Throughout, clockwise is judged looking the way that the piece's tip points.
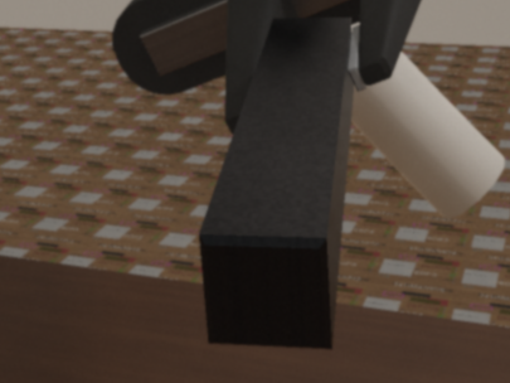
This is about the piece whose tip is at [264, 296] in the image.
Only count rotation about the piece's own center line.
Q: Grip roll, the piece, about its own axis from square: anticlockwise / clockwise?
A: anticlockwise
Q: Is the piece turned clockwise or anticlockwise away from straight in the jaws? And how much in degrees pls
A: anticlockwise, 22.2°
